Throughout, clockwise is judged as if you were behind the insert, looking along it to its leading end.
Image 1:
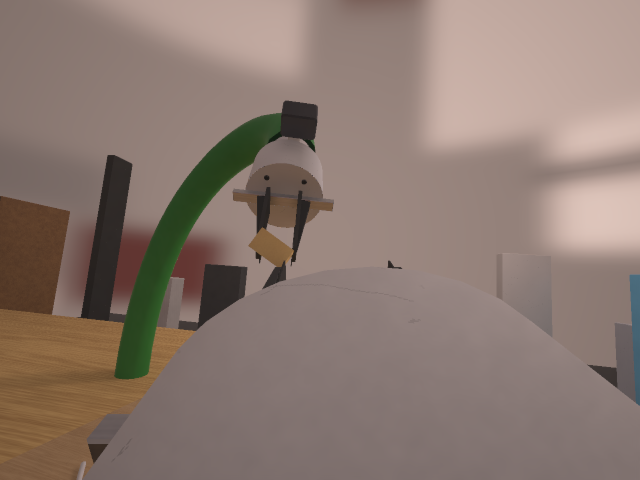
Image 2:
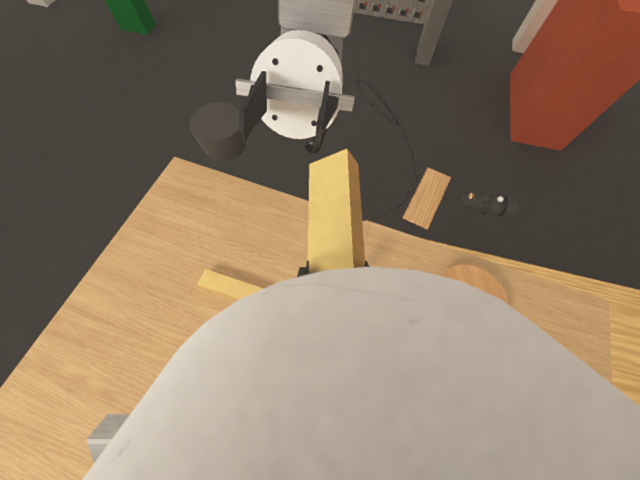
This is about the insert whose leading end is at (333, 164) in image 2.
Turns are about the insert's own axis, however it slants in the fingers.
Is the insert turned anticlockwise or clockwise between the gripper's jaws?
anticlockwise
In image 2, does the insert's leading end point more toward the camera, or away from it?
away
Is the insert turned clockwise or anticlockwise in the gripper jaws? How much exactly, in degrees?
31° anticlockwise
